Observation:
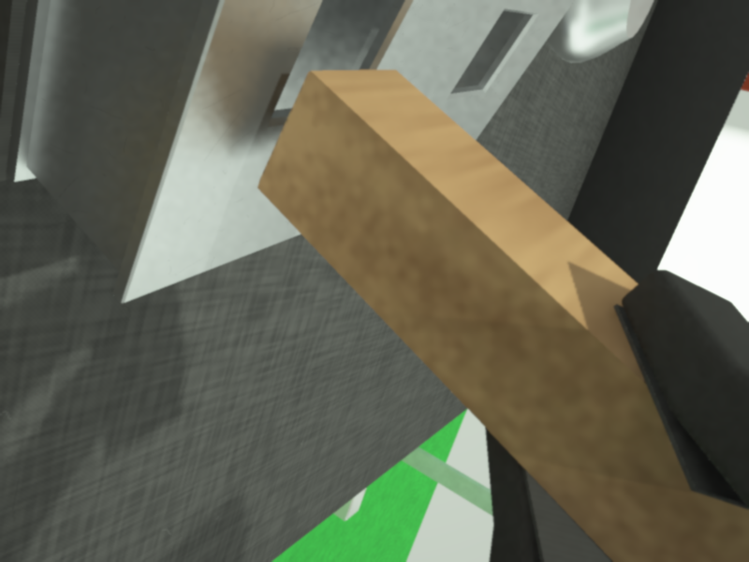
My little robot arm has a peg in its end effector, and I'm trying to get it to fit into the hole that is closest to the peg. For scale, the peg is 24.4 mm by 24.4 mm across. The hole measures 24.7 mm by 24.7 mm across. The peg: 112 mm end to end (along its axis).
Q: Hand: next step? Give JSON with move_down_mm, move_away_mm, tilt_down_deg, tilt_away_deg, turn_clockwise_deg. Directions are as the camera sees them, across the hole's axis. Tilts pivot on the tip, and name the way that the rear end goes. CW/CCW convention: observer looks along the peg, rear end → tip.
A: {"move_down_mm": -10.9, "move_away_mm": -0.9, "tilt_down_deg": -1, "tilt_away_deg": 2, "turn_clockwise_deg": 0}
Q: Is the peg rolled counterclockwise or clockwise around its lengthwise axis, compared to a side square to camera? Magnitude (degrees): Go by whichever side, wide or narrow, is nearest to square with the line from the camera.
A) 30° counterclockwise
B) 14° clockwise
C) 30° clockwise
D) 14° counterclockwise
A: A
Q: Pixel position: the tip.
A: (324, 124)
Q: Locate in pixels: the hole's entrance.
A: (343, 59)
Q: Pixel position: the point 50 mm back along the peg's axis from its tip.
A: (522, 315)
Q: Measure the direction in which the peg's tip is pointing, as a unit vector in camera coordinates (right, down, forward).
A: [-0.67, -0.70, 0.25]
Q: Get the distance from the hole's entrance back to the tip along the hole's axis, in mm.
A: 4.6 mm
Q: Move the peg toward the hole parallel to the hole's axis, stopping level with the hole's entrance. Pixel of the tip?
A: (307, 108)
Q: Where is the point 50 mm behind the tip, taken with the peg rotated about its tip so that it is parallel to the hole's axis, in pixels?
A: (527, 310)
